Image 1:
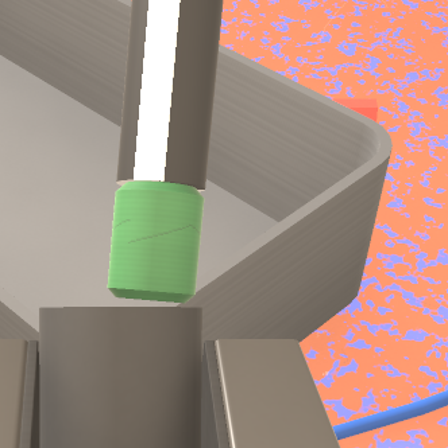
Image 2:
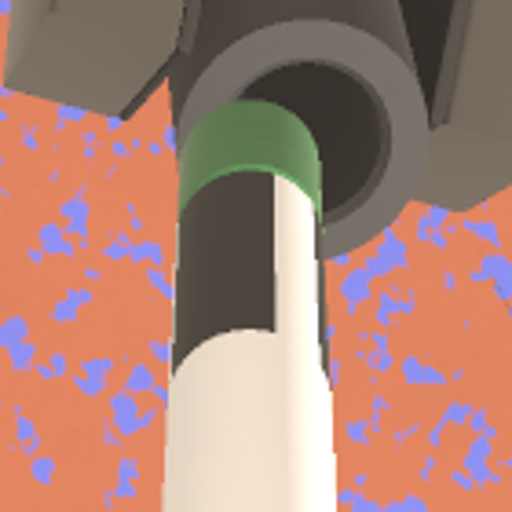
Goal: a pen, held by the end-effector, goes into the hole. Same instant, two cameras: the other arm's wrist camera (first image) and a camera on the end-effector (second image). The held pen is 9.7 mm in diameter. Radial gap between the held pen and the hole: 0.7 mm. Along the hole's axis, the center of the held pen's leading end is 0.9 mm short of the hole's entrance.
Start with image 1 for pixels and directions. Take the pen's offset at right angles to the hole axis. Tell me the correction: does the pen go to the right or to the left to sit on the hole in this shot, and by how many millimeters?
To the left, 3.3 millimeters

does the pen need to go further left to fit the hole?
yes

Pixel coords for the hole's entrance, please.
(120, 307)

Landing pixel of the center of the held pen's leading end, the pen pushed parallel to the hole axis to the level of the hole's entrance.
(150, 308)

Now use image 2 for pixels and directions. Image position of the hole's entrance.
(302, 146)

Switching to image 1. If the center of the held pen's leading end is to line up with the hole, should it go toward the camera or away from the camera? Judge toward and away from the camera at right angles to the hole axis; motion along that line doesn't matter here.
toward

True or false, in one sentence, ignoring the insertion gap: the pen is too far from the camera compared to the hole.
True, it is too far from the camera.

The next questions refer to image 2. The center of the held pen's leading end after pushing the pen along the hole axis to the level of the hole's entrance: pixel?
(248, 158)

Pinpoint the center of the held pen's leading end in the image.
(249, 163)

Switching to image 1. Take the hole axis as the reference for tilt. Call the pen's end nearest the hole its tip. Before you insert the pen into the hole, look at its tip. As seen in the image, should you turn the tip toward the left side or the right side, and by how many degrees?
The right side, 4.8 degrees

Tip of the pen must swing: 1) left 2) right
2

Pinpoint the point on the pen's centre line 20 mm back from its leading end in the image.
(167, 115)

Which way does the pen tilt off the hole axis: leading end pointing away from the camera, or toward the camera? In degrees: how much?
1.5° away

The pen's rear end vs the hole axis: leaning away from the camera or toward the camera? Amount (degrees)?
1.5° toward

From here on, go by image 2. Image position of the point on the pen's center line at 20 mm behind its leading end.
(249, 294)

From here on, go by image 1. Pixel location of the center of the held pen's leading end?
(150, 300)

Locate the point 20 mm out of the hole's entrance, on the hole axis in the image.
(120, 120)
